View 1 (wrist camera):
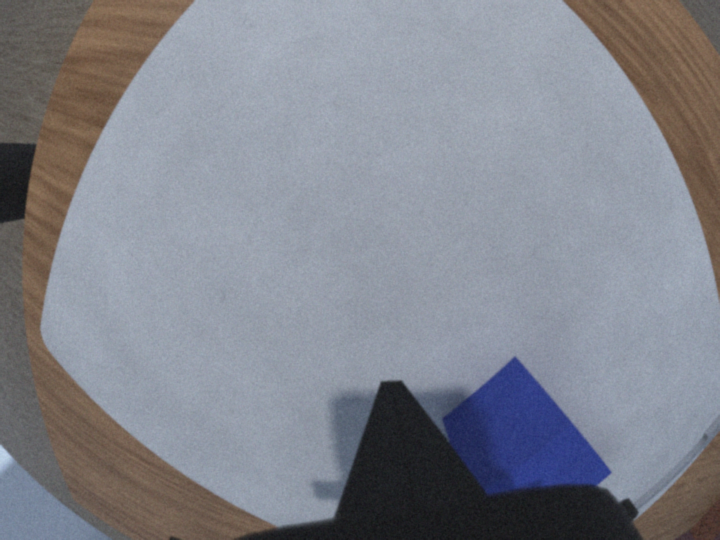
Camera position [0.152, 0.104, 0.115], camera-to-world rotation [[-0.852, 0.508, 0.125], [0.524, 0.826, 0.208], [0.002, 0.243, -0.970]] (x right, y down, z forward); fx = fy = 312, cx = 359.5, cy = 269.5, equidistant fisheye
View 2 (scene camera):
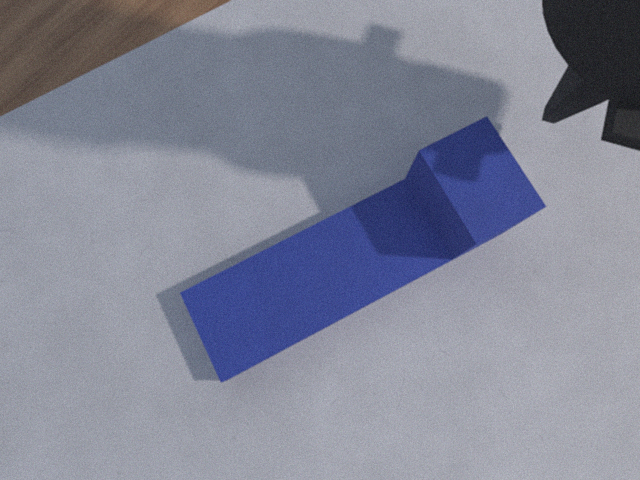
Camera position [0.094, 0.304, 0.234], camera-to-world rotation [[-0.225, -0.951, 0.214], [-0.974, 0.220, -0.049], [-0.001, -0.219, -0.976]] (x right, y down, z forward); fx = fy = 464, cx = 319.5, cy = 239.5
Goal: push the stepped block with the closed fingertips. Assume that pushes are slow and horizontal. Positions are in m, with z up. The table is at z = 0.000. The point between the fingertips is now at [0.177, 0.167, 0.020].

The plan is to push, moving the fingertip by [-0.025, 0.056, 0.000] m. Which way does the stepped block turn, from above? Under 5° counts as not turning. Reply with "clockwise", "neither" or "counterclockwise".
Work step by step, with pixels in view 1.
The push goes from [390, 385] to [498, 438].
In view 1, it goes mostly right.
The center of mass is at [542, 454]. Projected to the push's height, it's at [544, 458].
The push's line passes through the center of mass.
Pushing right, through the center of mass, slides it with almost no turn.
Answer: neither
